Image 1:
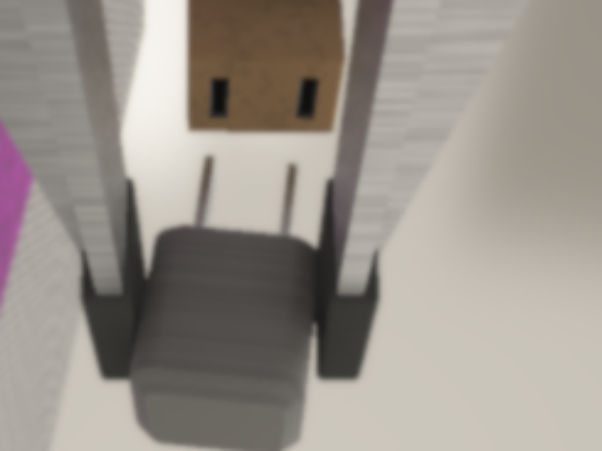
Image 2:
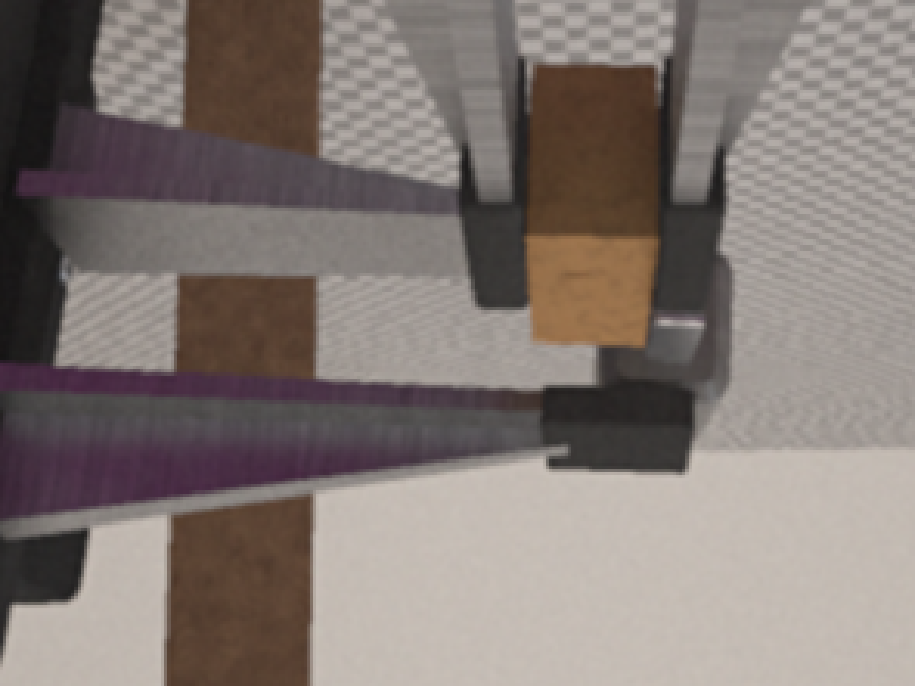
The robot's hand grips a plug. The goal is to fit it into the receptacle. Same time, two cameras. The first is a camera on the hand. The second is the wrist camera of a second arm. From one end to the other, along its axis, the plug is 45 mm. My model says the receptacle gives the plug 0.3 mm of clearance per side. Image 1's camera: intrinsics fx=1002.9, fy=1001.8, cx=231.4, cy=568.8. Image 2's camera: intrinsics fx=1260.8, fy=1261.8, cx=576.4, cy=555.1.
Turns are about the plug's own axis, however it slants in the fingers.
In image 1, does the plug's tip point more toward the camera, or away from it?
Away
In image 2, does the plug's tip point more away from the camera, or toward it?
Toward
